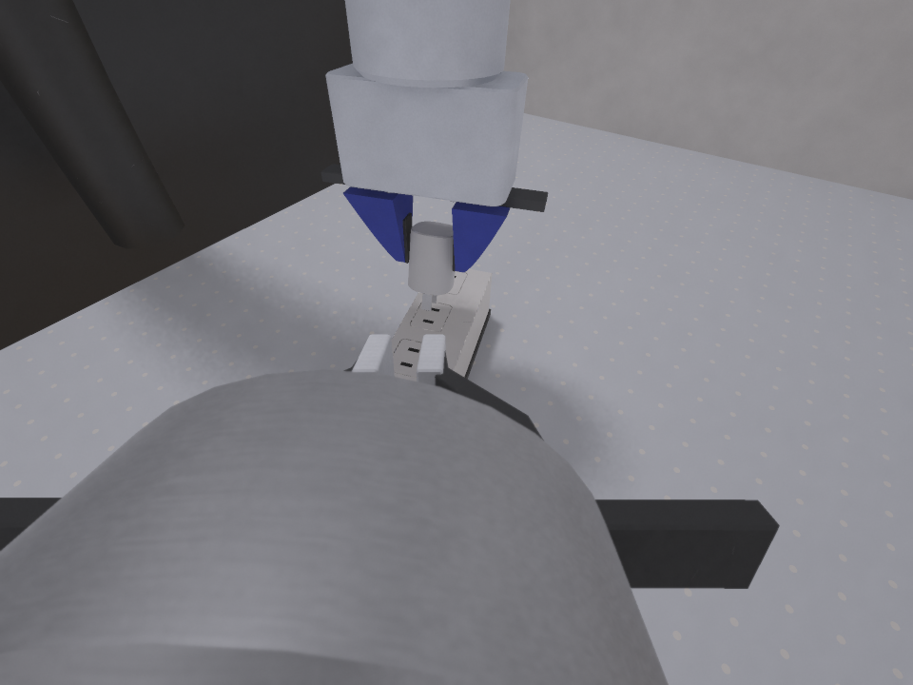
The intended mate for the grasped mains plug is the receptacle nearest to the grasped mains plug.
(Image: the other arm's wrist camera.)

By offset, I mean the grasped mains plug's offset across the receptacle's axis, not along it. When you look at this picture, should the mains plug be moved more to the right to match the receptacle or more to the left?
right
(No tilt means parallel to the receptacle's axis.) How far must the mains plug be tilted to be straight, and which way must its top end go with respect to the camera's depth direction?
14 degrees, top end toward the camera
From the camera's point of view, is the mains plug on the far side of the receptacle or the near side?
The near side
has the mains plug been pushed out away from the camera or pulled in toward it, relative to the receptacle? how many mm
pulled in toward the camera, 2.7 mm
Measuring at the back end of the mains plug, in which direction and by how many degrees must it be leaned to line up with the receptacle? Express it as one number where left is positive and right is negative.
+7°
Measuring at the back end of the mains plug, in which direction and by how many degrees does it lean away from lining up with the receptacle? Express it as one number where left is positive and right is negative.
-7°
